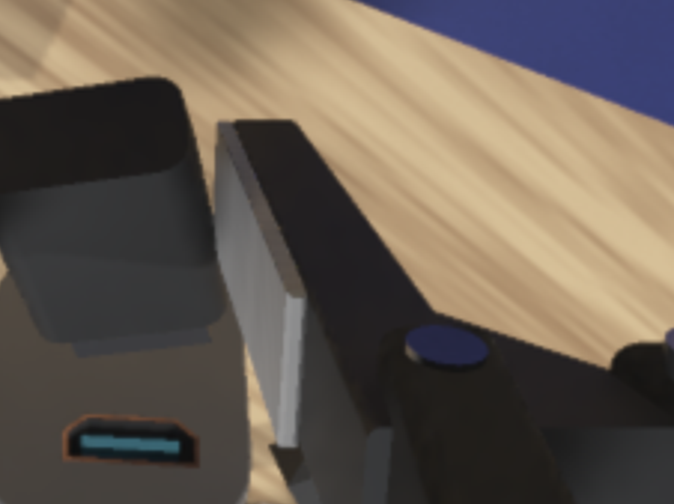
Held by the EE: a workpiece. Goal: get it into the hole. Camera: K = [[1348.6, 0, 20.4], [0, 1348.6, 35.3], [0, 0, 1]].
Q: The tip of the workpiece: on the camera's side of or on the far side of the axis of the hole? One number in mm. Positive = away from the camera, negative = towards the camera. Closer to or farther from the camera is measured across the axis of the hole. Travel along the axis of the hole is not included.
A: 0.1

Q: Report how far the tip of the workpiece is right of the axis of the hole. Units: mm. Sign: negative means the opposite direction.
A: 0.0

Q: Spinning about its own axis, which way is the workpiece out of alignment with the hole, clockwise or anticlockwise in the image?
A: It's out anticlockwise.

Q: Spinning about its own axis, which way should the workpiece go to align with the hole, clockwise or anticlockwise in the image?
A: It should go clockwise.

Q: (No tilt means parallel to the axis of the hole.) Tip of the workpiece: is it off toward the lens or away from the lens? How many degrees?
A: Away from the lens, 11°

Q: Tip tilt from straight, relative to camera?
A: 11° away from the camera.

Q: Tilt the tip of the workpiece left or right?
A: Left

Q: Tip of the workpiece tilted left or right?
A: Right
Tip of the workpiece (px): [142, 331]
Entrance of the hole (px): [131, 440]
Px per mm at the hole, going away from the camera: 7.7
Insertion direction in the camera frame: [0.00, 0.74, 0.68]
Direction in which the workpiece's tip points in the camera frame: [0.22, 0.60, 0.77]
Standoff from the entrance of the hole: 21.1 mm
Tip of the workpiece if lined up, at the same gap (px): [142, 332]
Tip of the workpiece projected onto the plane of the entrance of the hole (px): [131, 439]
